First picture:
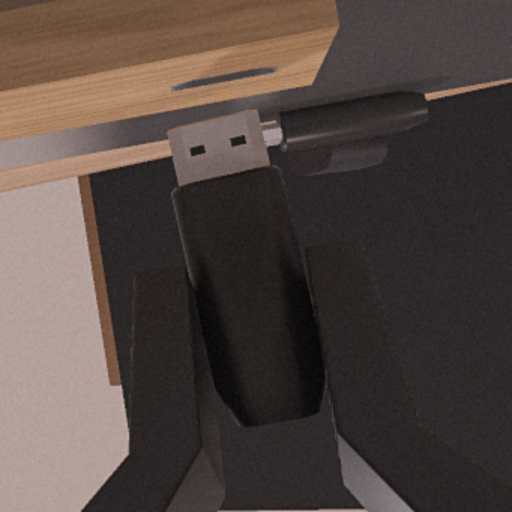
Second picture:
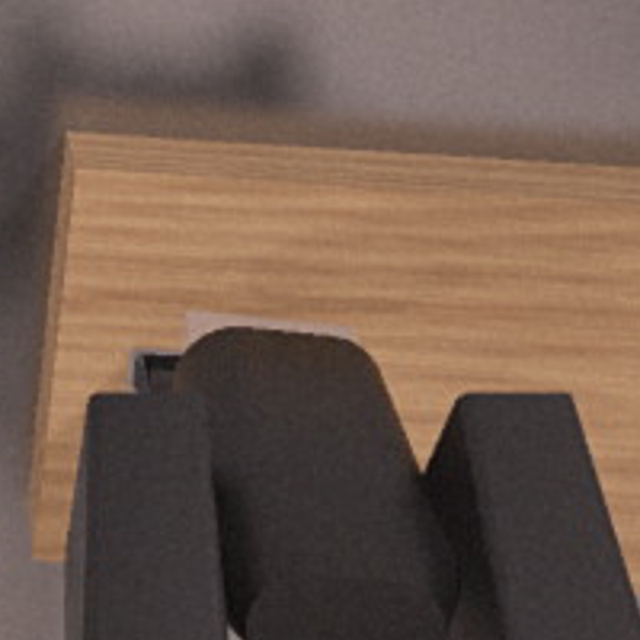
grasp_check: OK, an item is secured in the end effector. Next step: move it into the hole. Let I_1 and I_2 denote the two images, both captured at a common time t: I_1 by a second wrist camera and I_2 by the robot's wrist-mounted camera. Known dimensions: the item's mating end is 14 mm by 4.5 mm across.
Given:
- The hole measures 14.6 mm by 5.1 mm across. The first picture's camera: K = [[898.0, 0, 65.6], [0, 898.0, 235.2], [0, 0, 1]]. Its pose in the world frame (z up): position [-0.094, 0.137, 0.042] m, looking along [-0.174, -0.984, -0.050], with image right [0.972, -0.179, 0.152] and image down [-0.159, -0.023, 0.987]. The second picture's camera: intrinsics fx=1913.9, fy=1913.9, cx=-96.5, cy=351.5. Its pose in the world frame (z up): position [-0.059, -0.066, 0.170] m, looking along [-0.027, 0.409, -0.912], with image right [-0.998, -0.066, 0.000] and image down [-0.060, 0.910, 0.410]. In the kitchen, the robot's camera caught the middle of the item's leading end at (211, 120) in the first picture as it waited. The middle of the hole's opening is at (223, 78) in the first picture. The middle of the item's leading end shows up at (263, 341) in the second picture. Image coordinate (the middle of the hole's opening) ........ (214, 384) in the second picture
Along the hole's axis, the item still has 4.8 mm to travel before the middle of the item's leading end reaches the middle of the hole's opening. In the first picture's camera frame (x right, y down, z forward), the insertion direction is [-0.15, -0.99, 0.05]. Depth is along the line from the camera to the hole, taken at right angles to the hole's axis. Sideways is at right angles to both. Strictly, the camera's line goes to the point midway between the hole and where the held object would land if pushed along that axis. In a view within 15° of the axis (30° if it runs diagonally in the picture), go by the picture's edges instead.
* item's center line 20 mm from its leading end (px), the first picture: (240, 248)
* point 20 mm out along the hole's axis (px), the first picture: (245, 213)
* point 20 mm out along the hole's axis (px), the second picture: (252, 491)
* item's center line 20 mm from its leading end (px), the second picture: (293, 446)
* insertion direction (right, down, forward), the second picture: [0.00, -0.41, 0.91]
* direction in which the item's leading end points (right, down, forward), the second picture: [0.06, -0.40, 0.92]
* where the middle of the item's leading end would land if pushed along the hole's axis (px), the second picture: (254, 319)
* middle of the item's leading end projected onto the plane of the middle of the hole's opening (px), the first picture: (206, 89)
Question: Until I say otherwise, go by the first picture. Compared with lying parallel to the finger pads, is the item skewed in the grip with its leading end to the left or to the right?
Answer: left
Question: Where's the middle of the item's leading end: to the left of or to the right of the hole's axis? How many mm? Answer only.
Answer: 2.7 mm left
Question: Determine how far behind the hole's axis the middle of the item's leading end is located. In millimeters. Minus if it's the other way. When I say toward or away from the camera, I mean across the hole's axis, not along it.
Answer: 6.4
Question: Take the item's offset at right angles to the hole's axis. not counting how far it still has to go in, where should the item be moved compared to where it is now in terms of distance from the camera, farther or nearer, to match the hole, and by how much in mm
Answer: nearer, 6.4 mm
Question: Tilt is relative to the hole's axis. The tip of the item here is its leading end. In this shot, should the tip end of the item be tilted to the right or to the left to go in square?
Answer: It should be tilted to the right.
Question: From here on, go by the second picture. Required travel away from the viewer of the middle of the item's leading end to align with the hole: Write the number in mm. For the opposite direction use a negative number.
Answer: 4.6
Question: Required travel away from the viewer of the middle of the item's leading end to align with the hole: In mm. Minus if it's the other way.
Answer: 4.6
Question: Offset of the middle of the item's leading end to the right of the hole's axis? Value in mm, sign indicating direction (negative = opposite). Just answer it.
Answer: 5.2
